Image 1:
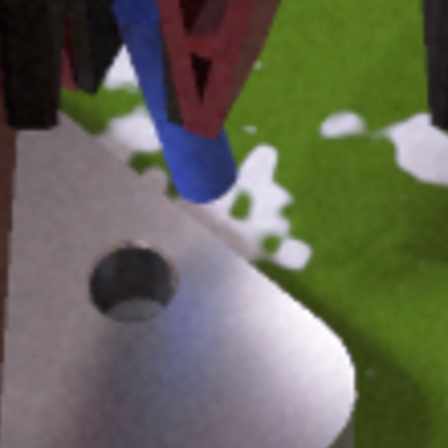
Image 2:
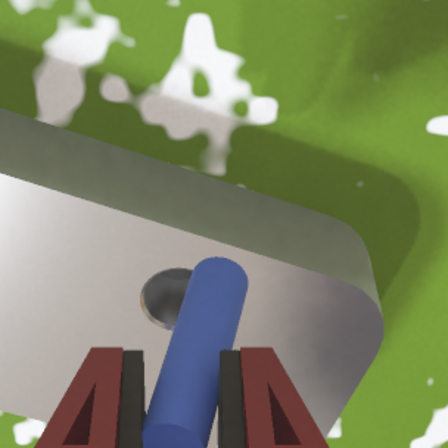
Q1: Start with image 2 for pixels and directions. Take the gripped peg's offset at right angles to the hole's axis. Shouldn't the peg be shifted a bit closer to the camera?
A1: No

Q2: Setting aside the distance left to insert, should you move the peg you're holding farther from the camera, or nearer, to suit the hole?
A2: Farther

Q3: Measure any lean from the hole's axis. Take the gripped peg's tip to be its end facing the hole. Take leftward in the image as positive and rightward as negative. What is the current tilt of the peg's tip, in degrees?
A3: -11°

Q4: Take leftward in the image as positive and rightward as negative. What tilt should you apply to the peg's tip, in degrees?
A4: 11°

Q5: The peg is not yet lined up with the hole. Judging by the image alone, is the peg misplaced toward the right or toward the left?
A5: Toward the right

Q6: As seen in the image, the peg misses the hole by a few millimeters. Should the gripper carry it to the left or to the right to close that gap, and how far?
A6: To the left, 5 mm
